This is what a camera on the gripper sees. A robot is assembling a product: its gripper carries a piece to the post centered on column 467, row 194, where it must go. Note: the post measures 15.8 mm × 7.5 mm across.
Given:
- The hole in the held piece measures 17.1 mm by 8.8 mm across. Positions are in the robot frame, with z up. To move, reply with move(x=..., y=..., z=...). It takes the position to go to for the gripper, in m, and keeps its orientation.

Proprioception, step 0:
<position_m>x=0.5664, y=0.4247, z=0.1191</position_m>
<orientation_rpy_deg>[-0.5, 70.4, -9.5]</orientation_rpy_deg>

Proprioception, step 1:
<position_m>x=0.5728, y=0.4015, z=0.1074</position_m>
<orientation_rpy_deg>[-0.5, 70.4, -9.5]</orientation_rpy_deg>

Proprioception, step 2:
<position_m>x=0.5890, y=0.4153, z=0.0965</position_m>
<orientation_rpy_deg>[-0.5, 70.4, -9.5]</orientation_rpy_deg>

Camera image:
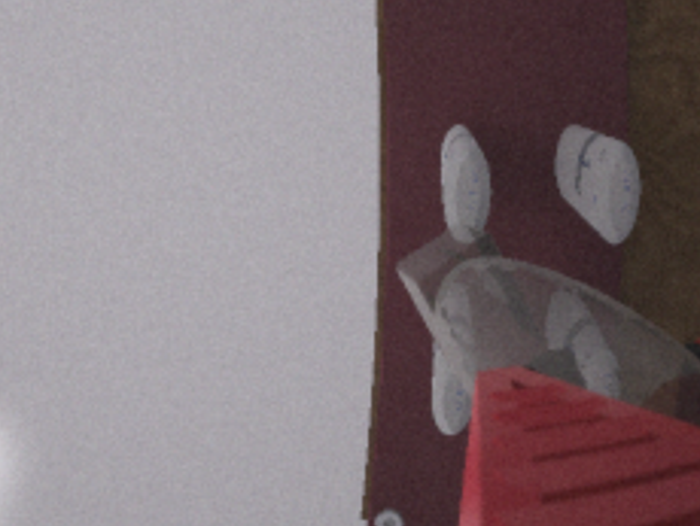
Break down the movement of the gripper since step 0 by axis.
x=0.0226, y=-0.0094, z=-0.0226
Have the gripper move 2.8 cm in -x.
move(x=0.5610, y=0.4153, z=0.0965)
